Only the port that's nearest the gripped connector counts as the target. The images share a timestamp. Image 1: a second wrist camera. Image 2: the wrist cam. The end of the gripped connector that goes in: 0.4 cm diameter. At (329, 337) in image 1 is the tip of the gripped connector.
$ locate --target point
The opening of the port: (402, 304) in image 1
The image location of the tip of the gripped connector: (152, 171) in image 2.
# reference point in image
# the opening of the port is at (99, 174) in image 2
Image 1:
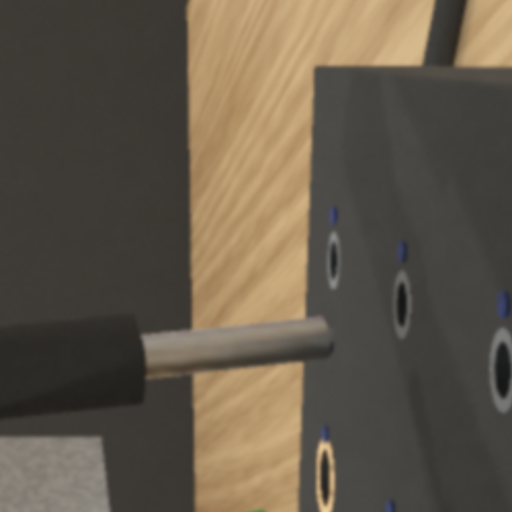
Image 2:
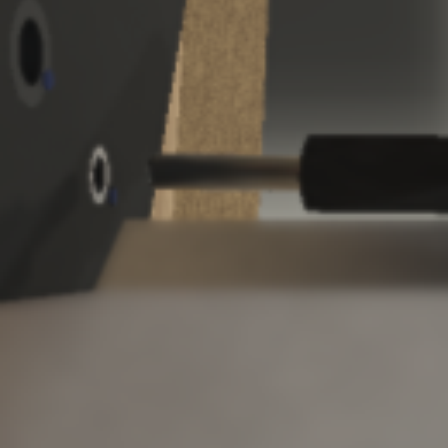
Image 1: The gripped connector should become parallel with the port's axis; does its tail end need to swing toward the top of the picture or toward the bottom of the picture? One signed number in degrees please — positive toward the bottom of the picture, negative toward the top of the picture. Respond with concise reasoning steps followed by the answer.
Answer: Tip at (329, 337)
30 mm back along its center line: (5, 371)
If it were straight, that would be at (2, 334)
The difference has a component of 37.3 px toward the bottom of the picture
At about 10.95 px/mm, that's 37.3 / 10.95 = 3.4 mm
Its tail end leans asin(3.4 / 30) = 7° that way, so its tip points toward the top of the picture
Answer: -7

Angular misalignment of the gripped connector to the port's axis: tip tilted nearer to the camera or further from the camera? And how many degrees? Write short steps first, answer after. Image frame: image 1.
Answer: If it were straight, the gripped connector would be seen about 78° from end-on
It's seen about 75° from end-on
Its tail end leans 78 - 75 = 3° nearer to the camera, so its tip points further from the camera
Answer: 3° further

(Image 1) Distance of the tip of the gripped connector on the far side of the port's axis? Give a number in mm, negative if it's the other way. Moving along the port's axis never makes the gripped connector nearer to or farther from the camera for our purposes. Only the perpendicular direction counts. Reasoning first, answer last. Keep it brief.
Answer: Image 1: tip at (329, 337), port at (402, 304)
Image 2: tip at (152, 171), port at (99, 174)
Let g be the gap along the axis, d the offset away from image 1's camera, and s the offset downward in image 1
s ≈ 3.1 mm
In image 1 it looks 6.4 mm out along the axis: 0.97 g + 0.24 d = 6.4
In image 2 it looks -0.3 mm across the axis (down is positive): -0.94 d - 0.34 s = -0.3
Solving: g = 6.8 mm, d = -0.8 mm
Answer: -0.8

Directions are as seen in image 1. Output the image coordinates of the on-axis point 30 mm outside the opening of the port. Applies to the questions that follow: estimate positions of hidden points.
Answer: (76, 301)

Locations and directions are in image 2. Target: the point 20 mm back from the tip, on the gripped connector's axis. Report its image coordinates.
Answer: (328, 173)

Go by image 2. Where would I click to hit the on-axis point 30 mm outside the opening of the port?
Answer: (366, 172)

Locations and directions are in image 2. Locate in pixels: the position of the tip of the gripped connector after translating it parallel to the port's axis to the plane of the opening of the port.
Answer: (89, 172)

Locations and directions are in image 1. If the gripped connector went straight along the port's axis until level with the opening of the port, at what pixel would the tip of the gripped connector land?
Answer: (404, 338)
